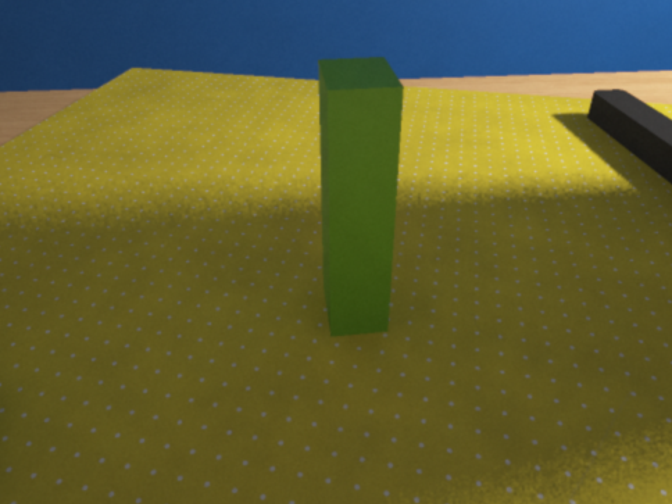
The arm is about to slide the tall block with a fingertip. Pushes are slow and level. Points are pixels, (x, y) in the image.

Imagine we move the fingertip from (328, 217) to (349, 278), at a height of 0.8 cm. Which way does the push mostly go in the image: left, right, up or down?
down

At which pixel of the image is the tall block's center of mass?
(355, 206)

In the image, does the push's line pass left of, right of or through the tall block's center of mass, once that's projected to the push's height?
Through it

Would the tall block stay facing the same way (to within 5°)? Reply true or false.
true
